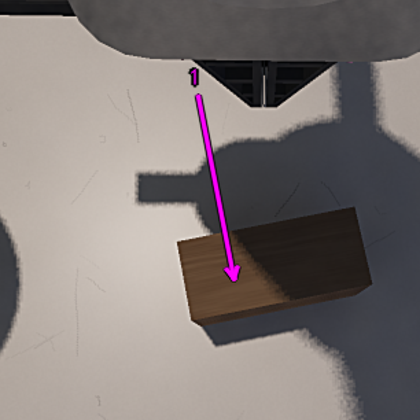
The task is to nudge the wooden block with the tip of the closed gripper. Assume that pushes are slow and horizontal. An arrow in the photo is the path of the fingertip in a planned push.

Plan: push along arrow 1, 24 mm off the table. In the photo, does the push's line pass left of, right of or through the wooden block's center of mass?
Left of it

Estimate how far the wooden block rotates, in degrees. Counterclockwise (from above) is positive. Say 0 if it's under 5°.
34
